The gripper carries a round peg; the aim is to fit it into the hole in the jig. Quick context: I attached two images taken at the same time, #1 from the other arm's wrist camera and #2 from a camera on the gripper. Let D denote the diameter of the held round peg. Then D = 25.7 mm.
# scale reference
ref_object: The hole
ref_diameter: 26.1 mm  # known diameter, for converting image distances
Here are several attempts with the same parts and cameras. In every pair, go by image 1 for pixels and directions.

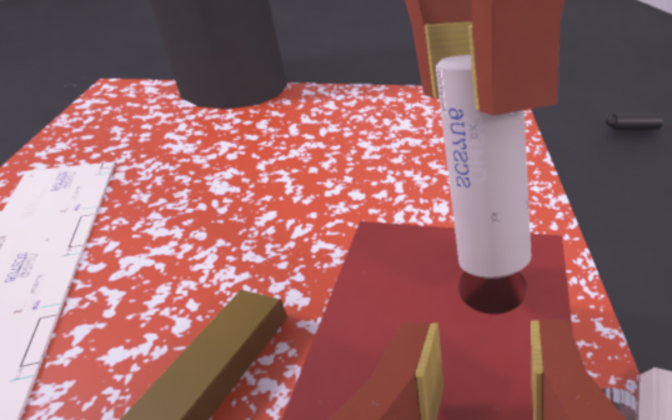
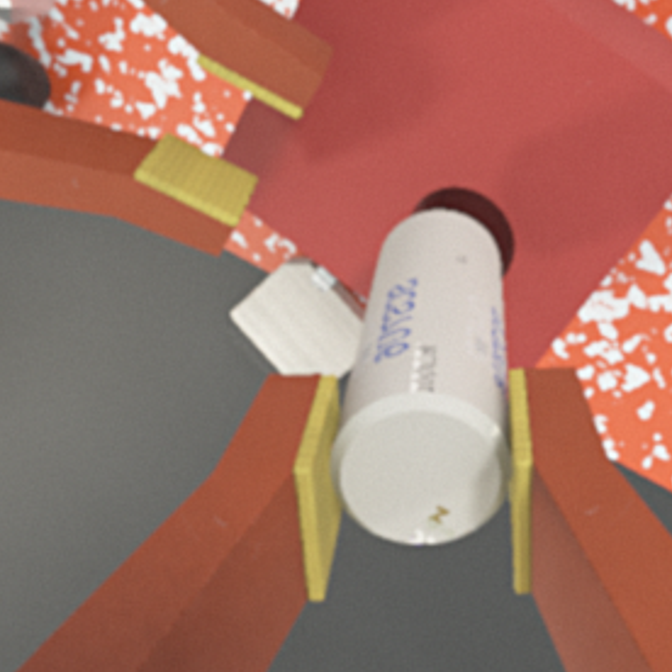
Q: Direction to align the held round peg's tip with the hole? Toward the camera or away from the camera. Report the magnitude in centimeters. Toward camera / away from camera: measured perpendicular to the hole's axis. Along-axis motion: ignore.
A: 0.00 cm
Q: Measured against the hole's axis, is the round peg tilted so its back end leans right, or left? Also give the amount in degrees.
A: 9° left
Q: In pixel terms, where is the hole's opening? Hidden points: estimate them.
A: [492, 286]
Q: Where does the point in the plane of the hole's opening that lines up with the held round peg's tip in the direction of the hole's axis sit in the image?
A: [493, 286]

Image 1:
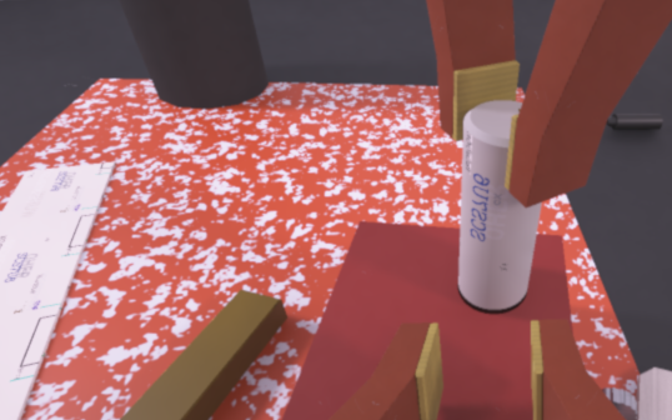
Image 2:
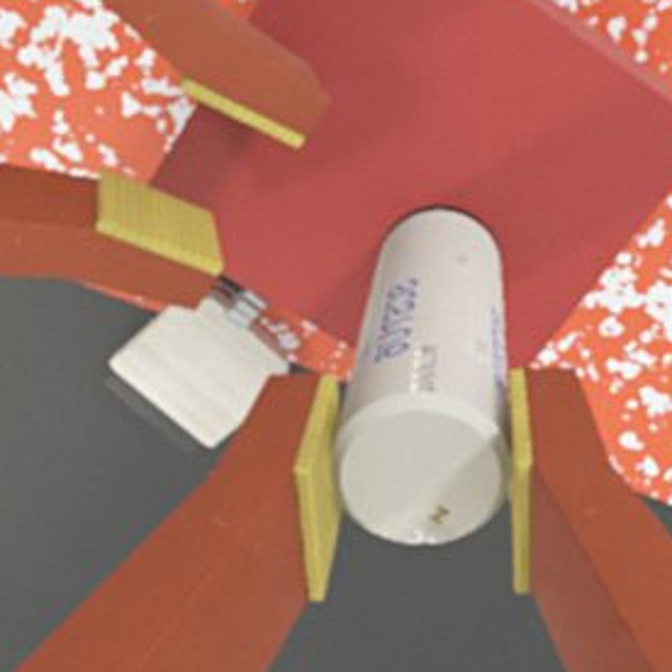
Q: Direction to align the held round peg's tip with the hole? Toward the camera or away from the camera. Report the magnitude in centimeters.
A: 0.00 cm
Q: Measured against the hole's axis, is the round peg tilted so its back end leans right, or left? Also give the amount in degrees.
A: 0°
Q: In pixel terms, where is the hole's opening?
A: [492, 286]
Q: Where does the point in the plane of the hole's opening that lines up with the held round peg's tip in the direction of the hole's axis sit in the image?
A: [492, 286]

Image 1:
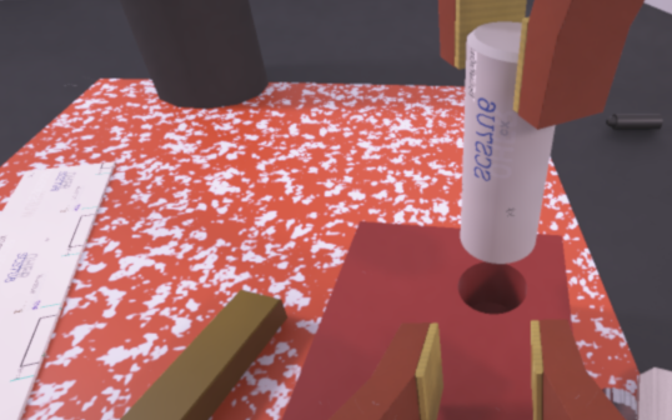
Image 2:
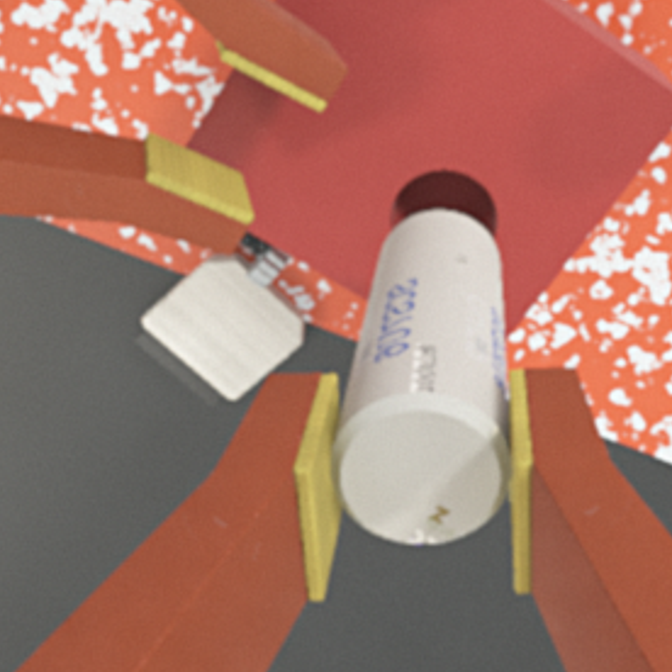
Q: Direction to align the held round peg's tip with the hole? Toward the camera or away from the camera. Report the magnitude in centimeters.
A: 0.01 cm toward
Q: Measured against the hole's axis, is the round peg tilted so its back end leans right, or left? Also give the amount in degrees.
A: 0°
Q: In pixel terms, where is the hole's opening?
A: [492, 286]
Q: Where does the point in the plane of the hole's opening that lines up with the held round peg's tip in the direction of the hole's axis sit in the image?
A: [493, 286]

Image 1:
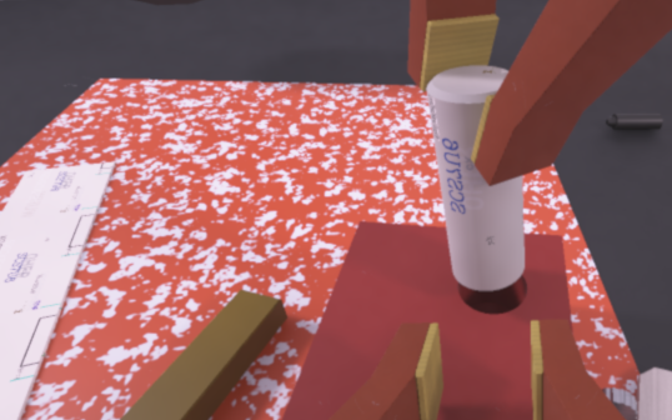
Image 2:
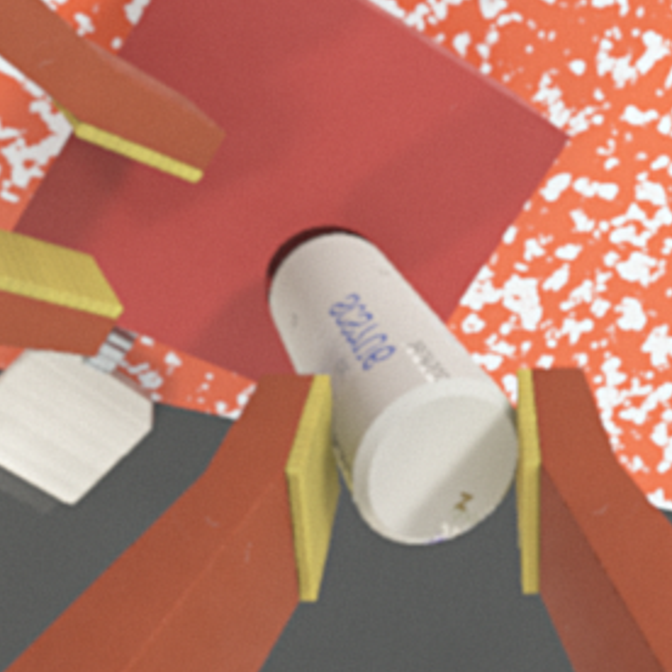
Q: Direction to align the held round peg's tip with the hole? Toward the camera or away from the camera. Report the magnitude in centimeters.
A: 0.10 cm away
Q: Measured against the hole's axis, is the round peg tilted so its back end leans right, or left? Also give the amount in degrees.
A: 7° left
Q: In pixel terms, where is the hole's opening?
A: [492, 286]
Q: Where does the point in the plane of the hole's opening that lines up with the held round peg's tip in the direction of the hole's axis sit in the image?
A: [487, 287]
